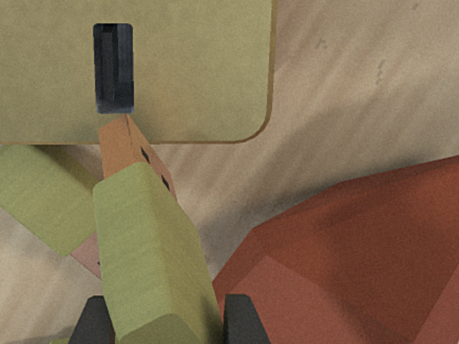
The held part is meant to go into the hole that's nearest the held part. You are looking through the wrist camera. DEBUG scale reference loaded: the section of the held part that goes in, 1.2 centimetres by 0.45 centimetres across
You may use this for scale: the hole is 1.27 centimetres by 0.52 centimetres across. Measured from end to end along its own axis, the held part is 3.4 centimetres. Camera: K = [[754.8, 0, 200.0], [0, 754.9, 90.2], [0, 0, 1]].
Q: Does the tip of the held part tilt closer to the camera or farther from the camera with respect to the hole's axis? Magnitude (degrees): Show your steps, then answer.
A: Tip at [135, 151]
30 mm back along its center line: [168, 325]
If it were straight, that would be at [121, 288]
The difference has a component of 36.2 px farther from the camera
At about 8.52 px/mm, that's 36.2 / 8.52 = 4.2 mm
Its rear end leans asin(4.2 / 30) = 8° that way, so its tip points closer to the camera
=> 8 deg closer
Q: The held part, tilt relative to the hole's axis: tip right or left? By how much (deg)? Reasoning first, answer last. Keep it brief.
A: Tip at [135, 151]
30 mm back along its center line: [168, 325]
If it were straight, that would be at [121, 288]
The difference has a component of 52.9 px right
At about 10.22 px/mm, that's 52.9 / 10.22 = 5.2 mm
Its rear end leans asin(5.2 / 30) = 10° that way, so its tip points left
=> 10 deg left
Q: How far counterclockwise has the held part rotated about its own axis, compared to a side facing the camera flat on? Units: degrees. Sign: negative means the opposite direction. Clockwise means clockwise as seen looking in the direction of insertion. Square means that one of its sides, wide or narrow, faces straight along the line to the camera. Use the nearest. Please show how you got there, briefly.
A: Across its tip, its midline runs from [120, 159] to [149, 143]
Square to the camera, that would run from [118, 154] to [151, 148]
So it's rolled about 21° counterclockwise
=> 21
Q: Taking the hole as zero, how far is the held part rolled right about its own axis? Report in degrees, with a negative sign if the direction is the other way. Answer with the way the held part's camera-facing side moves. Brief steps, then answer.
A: Across its tip, its midline runs from [120, 159] to [149, 143]
Matched to the hole, that would run from [118, 152] to [151, 150]
So it's rolled about 30° left
=> -30
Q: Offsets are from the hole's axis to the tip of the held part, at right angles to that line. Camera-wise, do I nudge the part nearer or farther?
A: nearer
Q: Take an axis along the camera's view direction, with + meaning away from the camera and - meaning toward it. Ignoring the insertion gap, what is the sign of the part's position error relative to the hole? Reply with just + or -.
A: +
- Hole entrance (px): [113, 69]
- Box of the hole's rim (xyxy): [92, 23, 134, 113]
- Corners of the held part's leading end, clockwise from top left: [96, 128], [126, 111], [171, 173], [142, 188]
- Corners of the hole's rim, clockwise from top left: [92, 23], [132, 23], [134, 113], [96, 113]
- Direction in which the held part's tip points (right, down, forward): [-0.18, -0.51, 0.84]
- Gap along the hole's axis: 3.5 mm
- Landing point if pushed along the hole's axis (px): [136, 140]
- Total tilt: 13 deg
